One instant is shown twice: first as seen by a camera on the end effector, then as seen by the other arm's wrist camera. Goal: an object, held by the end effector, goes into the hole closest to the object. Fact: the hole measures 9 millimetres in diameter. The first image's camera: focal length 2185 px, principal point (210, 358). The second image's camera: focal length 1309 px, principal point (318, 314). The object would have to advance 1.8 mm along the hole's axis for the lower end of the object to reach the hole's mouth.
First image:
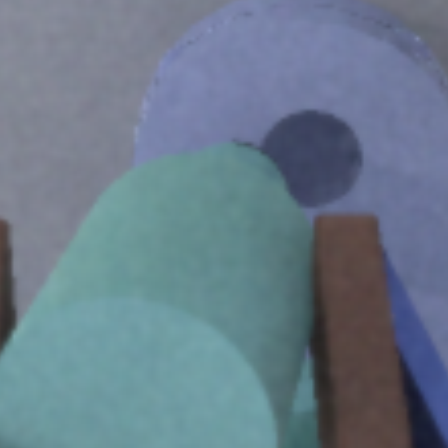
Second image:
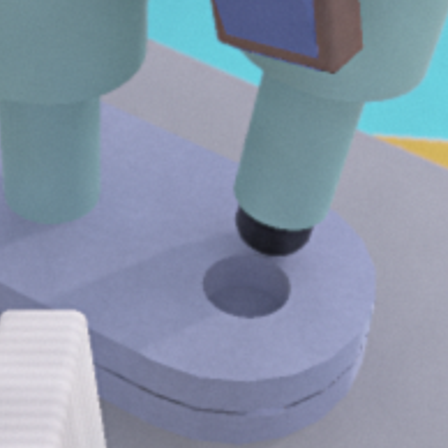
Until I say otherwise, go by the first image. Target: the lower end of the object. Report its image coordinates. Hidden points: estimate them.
(238, 182)
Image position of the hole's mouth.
(310, 159)
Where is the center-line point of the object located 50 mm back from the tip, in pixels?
(142, 401)
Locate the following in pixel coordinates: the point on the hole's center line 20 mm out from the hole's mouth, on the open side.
(312, 250)
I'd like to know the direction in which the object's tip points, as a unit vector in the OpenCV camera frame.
[0.14, -0.36, 0.92]
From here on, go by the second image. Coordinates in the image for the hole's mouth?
(246, 285)
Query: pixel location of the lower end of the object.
(270, 233)
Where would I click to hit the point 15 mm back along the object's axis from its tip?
(304, 118)
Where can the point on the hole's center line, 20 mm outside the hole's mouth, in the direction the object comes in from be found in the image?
(264, 131)
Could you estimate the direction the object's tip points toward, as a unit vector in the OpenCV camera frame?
[-0.24, 0.70, 0.67]
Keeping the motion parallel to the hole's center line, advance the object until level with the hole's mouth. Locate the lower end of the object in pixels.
(269, 246)
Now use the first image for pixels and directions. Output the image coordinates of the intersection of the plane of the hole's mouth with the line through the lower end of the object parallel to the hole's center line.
(238, 175)
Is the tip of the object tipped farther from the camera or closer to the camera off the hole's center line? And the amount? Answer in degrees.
farther, 5 degrees
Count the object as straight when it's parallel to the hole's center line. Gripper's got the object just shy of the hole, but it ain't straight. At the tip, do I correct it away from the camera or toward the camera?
Toward
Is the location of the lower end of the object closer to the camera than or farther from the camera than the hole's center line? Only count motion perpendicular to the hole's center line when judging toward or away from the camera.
farther
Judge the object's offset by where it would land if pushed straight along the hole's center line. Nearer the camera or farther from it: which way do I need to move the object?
Nearer the camera.
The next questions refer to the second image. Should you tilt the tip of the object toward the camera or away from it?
away
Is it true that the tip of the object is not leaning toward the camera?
No
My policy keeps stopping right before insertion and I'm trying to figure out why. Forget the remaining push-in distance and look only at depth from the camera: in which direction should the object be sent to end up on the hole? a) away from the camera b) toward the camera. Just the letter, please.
b
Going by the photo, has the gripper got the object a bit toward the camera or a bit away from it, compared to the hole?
A bit away from the camera, 6.2 mm.
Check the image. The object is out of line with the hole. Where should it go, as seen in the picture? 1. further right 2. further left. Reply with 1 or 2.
2
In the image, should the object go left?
Yes
